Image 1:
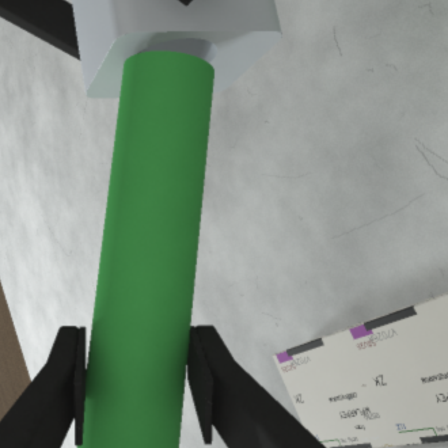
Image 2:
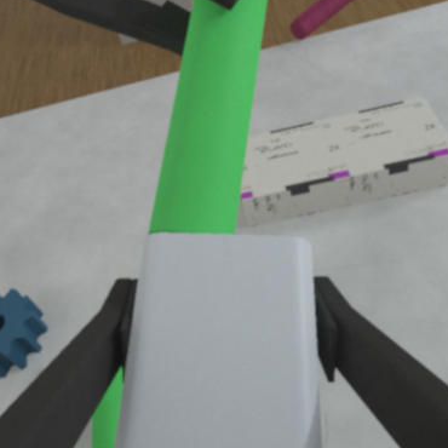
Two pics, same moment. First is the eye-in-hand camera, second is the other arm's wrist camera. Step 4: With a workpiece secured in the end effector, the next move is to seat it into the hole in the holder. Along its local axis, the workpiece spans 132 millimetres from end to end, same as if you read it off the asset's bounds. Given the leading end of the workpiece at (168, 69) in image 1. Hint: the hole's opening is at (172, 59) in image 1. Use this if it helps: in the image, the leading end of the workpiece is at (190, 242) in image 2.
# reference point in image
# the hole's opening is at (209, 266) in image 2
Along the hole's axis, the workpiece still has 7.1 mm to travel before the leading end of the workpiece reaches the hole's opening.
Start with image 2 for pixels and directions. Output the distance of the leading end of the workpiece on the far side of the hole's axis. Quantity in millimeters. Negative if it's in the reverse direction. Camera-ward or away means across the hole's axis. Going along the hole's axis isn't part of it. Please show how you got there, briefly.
Image 2: tip at (190, 242), hole at (209, 266)
Image 1: tip at (168, 69), hole at (172, 59)
Let g be the gap along the axis, d the offset away from image 2's camera, and s the offset to the right in image 2
s ≈ -7.8 mm
In image 2 it looks 8.4 mm out along the axis: 0.92 g - 0.4 d - 0.01 s = 8.4
In image 1 it looks -1.8 mm across the axis (right is positive): 0.95 d - 0.32 s = -1.8
Solving: g = 7.1 mm, d = -4.5 mm
=> -4.5

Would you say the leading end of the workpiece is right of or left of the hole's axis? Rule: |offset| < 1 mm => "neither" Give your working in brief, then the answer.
Tip at (190, 242), hole at (209, 266)
Gap along the axis ≈ 7.1 mm
Pushed straight in, it lands at (188, 259)
Its miss has a component of 21.3 px left
Scale that way ≈ 2.74 px/mm
Offset = 21.3 / 2.74 = 7.8 mm
=> Left

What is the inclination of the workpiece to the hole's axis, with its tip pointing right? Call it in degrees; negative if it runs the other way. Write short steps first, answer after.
Tip at (190, 242)
50 mm back along its center line: (210, 120)
If it were straight, that would be at (199, 135)
The difference has a component of 10.0 px right
At about 2.42 px/mm, that's 10.0 / 2.42 = 4.1 mm
Its rear end leans asin(4.1 / 50) = 5° that way, so its tip points left
=> -5

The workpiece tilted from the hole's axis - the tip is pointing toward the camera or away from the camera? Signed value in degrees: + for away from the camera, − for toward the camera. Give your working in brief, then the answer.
Tip at (190, 242)
50 mm back along its center line: (210, 120)
If it were straight, that would be at (199, 135)
The difference has a component of 18.8 px toward the camera
At about 1.5 px/mm, that's 18.8 / 1.5 = 12.5 mm
Its rear end leans asin(12.5 / 50) = 14° that way, so its tip points away from the camera
=> 14
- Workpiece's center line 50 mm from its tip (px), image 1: (153, 210)
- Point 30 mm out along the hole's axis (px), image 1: (186, 137)
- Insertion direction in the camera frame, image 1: [-0.14, -0.97, 0.21]
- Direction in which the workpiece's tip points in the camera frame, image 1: [0.12, -0.98, 0.17]
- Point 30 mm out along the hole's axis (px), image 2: (213, 196)
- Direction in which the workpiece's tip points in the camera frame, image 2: [-0.16, 0.92, -0.35]
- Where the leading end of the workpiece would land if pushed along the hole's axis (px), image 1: (165, 50)

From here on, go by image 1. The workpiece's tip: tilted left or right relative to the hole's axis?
Right

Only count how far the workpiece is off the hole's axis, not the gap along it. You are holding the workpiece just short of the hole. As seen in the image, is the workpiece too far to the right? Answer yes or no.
No

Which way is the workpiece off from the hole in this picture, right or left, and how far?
Left, 1.9 mm
